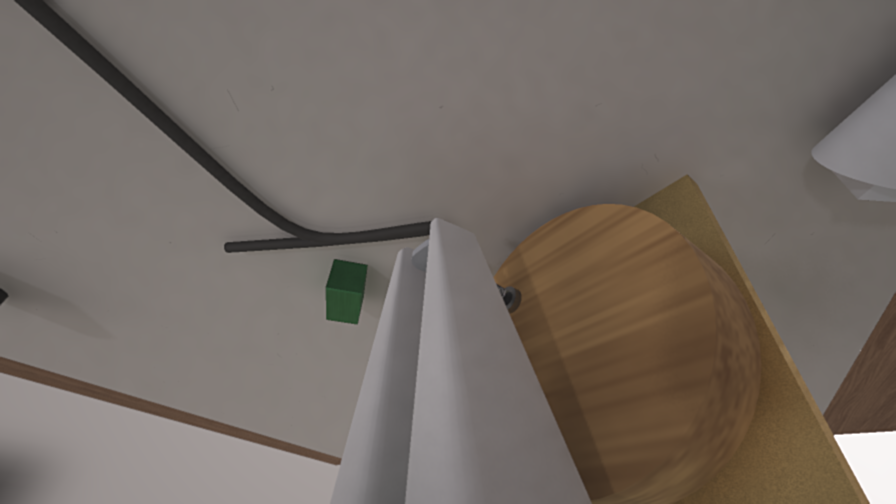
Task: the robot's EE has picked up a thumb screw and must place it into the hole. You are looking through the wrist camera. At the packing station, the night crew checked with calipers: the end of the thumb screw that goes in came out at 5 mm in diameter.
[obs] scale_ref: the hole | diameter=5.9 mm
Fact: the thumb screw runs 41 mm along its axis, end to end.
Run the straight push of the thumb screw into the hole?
Not yet. Tilt the thumb screw's back end 2.9 deg toward the bottom of the picture and 2.1 deg to the far side, pivoting on its leading end. Move the thumb screw 1 mm toward the bottom of the picture and 1 mm to the near side. Then guide it straight in.
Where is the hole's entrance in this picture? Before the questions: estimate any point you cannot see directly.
[506, 298]
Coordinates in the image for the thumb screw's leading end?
[501, 293]
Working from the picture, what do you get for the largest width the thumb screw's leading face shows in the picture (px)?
12 px
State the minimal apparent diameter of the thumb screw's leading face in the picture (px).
8 px
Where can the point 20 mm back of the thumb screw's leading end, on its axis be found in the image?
[464, 272]
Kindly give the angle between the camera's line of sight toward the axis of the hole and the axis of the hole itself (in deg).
52.7 deg
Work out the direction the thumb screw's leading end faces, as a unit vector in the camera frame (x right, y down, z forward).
[0.76, 0.44, 0.48]
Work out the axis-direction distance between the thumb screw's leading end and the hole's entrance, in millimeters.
2 mm
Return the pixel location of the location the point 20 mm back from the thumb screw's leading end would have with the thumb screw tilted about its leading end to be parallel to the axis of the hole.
[462, 274]
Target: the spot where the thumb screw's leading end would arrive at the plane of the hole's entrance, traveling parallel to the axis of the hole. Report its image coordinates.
[505, 295]
